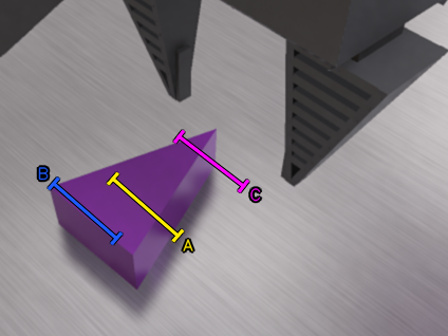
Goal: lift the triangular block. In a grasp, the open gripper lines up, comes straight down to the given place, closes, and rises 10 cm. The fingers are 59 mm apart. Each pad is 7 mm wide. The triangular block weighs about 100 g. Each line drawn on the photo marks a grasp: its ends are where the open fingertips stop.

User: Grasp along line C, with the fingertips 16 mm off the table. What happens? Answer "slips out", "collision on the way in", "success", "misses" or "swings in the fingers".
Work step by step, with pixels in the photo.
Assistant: Open fingertips: [179, 136] and [243, 186]
Way in: clear.
The fingers overlap it by 17 mm from their tips.
Width at the pads: 8 mm
Once gripped, the pads press on it about 20° from head-on.
Weight: about 100 g
Center of mass: [138, 205], 57 mm horizontally from the middle of where it's gripped
The pads can hold that.
Answer: success
